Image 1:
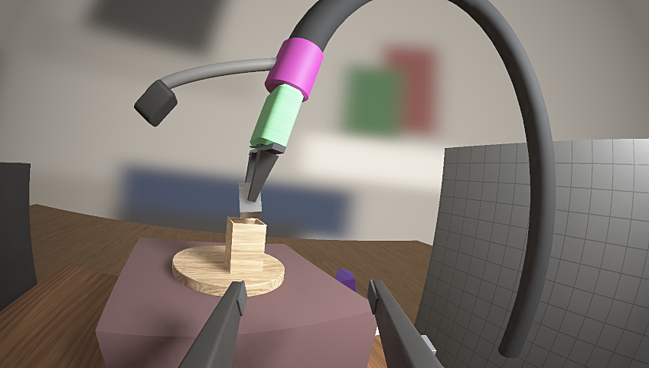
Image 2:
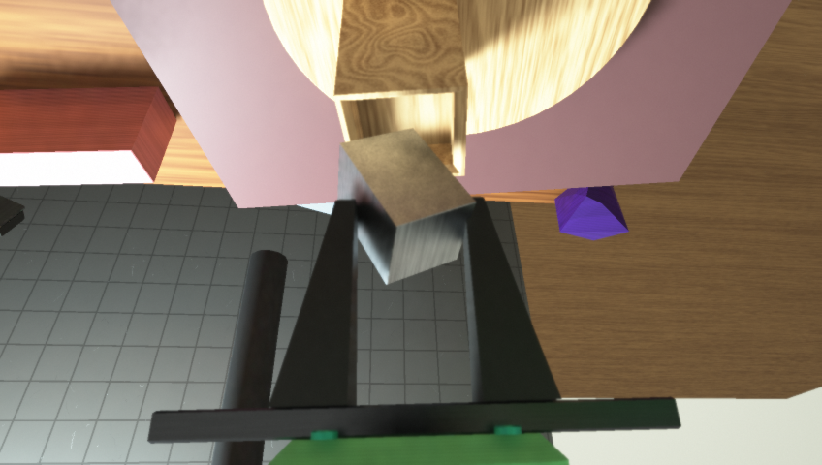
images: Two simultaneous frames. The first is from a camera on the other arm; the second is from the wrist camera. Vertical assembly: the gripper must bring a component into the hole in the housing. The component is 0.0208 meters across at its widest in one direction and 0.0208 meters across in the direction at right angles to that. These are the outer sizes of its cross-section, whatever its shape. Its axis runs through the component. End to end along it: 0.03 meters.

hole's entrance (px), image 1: (246, 220)
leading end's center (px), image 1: (250, 215)
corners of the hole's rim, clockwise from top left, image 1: (230, 217), (255, 218), (262, 224), (235, 222)
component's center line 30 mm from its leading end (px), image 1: (249, 186)
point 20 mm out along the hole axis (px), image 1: (247, 201)
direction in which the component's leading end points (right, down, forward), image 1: [0.16, 0.91, -0.37]
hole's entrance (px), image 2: (405, 139)
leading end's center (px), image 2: (373, 166)
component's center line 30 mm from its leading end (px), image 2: (429, 244)
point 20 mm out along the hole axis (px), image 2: (407, 196)
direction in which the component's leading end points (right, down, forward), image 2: [-0.48, -0.69, 0.54]
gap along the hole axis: 7.3 mm
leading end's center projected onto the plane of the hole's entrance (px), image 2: (374, 146)
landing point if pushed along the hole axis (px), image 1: (250, 222)

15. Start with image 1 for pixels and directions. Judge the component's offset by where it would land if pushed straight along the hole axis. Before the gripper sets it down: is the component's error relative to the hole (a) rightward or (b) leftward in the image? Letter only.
a

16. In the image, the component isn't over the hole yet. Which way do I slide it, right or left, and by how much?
Left, 4.2 mm

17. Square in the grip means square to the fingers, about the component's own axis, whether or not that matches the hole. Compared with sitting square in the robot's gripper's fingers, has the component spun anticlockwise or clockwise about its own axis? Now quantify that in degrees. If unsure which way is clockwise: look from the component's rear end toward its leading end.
clockwise, 10 deg

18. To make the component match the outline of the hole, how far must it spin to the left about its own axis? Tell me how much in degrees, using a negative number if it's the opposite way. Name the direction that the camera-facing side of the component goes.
-14

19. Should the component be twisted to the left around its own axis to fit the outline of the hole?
no

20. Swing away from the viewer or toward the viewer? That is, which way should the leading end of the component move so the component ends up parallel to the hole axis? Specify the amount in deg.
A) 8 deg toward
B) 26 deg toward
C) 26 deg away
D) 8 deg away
C

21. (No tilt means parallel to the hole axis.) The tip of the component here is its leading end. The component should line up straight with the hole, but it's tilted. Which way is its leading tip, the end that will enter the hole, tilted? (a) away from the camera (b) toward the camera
b

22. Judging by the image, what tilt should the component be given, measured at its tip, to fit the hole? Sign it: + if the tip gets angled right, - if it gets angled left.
-9°

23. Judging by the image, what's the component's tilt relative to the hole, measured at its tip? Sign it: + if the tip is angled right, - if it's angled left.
9°

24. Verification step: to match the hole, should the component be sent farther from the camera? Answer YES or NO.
YES

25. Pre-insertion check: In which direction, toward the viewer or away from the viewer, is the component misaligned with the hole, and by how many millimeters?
Toward the viewer, 8.1 mm

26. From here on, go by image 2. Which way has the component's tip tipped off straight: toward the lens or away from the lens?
Away from the lens, by 5°.
